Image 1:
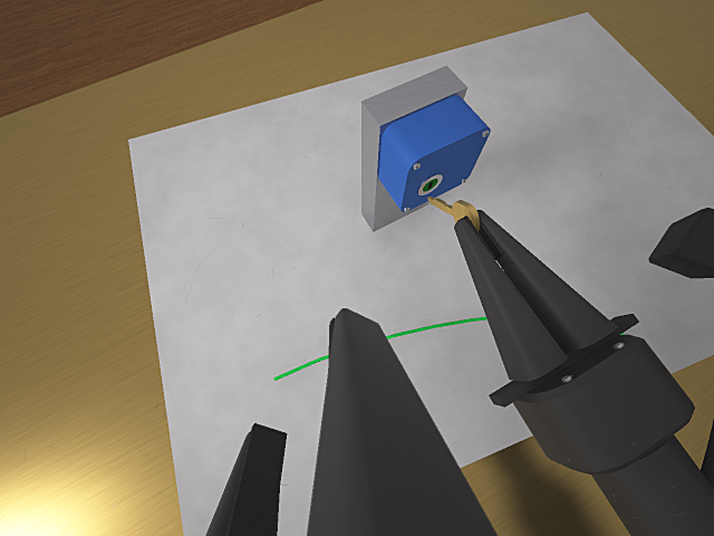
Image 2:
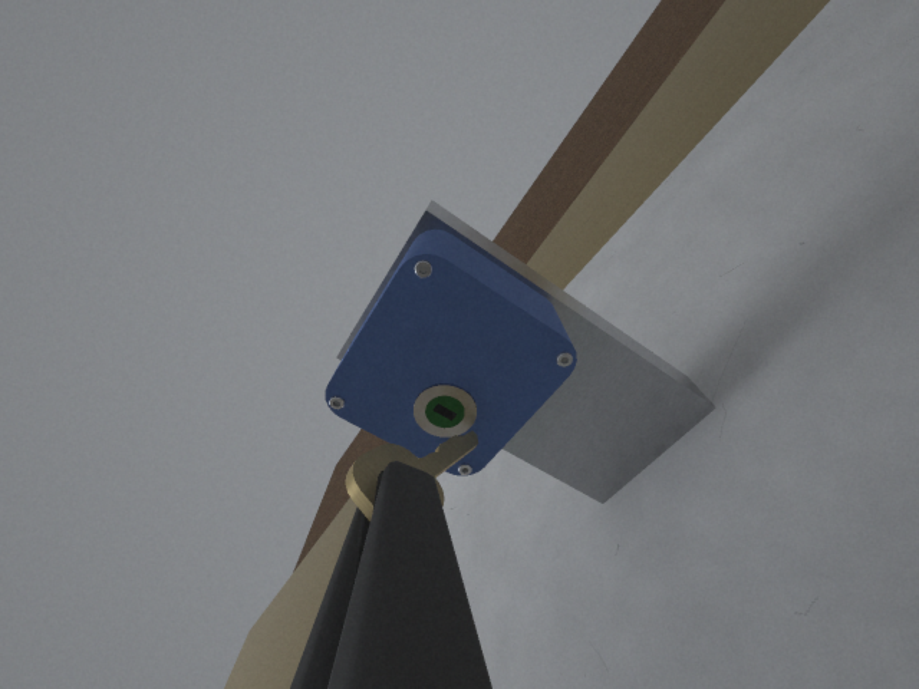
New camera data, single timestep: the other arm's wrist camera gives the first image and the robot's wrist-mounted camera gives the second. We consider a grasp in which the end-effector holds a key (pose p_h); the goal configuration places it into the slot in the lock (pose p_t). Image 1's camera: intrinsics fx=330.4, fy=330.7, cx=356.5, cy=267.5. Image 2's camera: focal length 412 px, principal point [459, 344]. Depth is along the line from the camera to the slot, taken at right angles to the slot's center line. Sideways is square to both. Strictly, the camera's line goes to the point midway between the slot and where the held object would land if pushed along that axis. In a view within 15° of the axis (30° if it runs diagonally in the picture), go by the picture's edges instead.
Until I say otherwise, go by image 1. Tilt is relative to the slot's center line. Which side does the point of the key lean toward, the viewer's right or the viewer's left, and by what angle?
The viewer's left, 16°
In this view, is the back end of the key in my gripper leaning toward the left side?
No
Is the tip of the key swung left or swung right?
It's swung left.
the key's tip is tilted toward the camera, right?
no
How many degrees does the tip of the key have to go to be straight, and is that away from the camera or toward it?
29°, toward the camera
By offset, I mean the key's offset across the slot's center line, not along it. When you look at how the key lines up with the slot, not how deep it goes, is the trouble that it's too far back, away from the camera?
Yes
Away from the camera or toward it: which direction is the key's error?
Away from the camera.
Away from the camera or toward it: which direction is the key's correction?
Toward the camera.
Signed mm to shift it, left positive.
-6 mm
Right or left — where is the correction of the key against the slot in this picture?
Right
